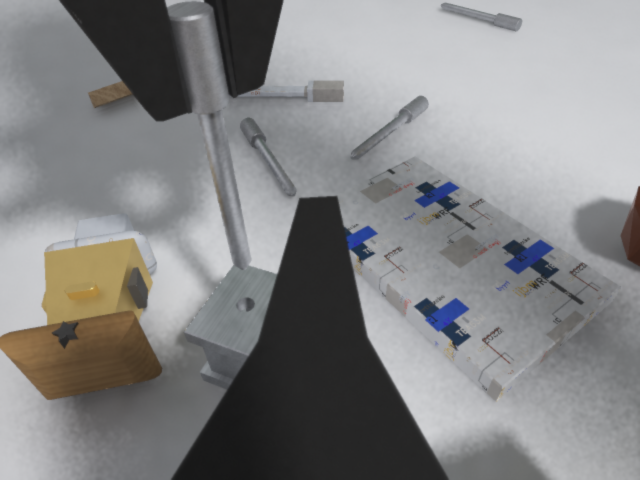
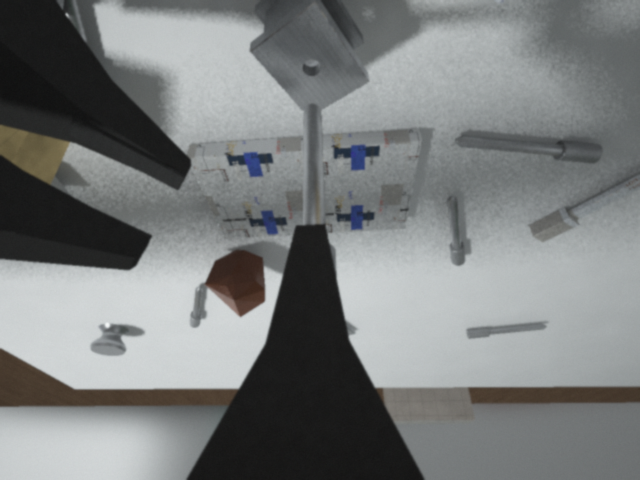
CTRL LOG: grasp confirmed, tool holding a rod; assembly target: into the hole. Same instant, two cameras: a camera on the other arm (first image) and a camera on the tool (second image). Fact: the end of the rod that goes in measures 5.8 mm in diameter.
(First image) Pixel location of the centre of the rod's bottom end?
(243, 268)
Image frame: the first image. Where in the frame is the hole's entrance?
(245, 304)
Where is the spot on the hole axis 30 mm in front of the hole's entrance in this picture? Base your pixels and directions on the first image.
(230, 239)
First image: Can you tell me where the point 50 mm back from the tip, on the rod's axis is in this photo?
(212, 123)
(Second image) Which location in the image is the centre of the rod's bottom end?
(312, 105)
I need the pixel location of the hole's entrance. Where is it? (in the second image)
(311, 68)
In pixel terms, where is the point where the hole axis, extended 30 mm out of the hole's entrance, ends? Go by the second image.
(312, 127)
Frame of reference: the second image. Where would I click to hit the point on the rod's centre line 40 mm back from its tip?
(314, 202)
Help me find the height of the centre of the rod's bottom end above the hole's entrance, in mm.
16.8 mm
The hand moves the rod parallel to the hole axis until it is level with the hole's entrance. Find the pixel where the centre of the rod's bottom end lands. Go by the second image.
(311, 73)
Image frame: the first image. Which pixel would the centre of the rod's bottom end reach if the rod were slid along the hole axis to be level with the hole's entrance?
(251, 302)
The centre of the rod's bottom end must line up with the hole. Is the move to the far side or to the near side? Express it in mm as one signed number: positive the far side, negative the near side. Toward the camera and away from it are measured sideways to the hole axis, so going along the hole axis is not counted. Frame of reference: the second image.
-2.0
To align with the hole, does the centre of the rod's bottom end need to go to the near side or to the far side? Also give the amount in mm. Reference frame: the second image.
Near side, 2.0 mm
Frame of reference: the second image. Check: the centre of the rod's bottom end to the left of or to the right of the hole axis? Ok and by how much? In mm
Left, 0.1 mm
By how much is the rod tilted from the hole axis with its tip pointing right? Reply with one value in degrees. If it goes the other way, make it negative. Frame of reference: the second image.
0
